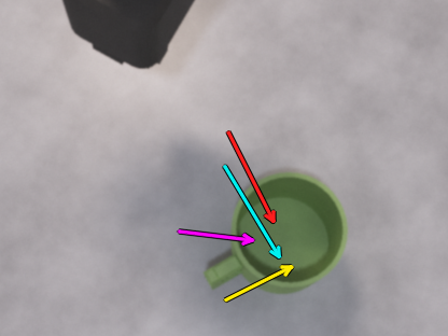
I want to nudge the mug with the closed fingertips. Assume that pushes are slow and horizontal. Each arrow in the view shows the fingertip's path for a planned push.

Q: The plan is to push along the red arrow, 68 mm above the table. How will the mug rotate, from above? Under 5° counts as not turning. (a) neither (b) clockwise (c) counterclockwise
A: a
